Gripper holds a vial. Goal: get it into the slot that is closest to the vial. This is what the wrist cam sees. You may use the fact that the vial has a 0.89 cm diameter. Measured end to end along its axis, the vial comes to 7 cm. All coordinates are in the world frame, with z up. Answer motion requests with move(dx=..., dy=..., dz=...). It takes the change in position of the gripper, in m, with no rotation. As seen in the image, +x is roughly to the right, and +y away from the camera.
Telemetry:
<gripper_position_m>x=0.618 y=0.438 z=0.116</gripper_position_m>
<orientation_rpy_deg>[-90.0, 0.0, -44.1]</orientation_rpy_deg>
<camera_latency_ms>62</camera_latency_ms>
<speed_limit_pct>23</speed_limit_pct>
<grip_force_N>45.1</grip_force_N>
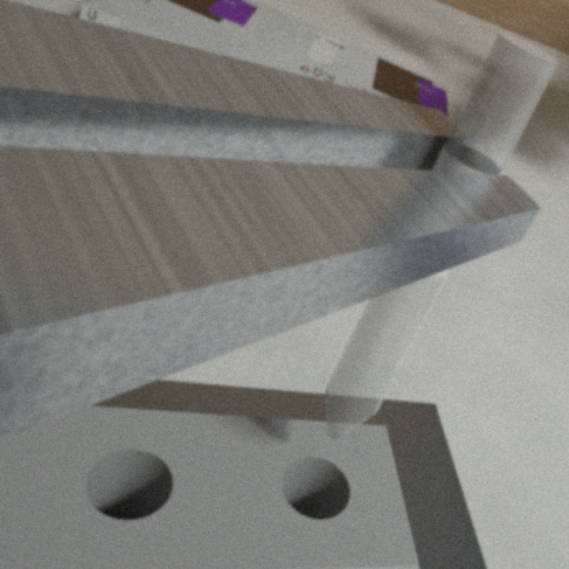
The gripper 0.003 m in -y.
move(dx=0.000, dy=-0.003, dz=0.000)
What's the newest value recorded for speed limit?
23%
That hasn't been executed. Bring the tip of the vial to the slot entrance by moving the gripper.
move(dx=0.002, dy=-0.001, dz=-0.011)
